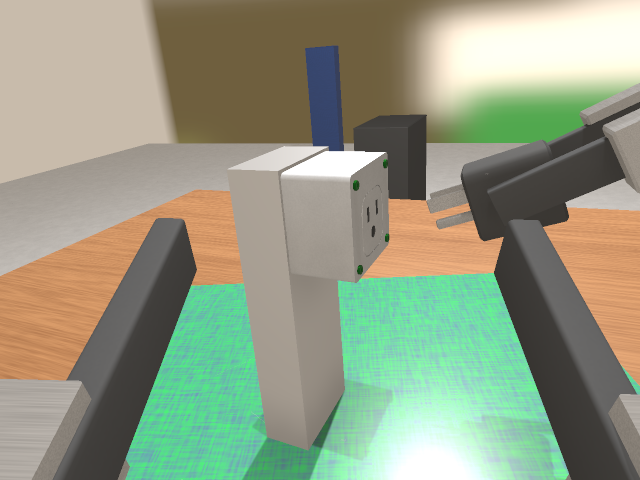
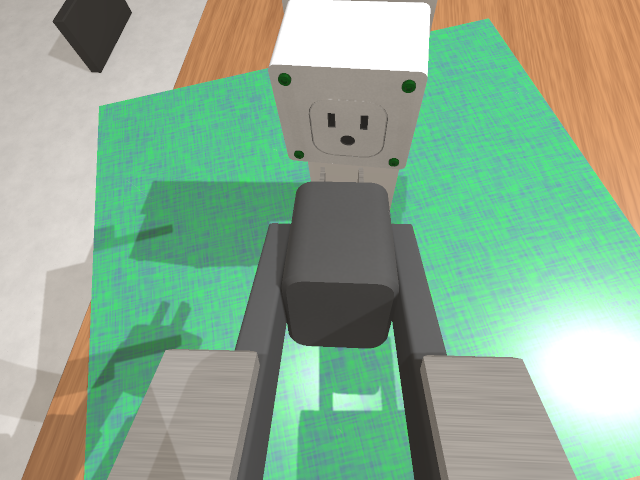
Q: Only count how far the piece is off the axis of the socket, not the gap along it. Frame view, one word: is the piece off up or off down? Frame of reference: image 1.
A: up
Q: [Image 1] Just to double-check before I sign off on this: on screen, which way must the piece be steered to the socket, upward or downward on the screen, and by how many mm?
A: Downward, 5.5 mm
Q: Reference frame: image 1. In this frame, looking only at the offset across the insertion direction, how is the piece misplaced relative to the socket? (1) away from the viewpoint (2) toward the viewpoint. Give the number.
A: 2
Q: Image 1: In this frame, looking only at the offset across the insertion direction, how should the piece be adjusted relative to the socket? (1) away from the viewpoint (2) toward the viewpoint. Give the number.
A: 1
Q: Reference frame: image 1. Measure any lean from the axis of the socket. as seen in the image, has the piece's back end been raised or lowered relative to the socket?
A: it's been raised.
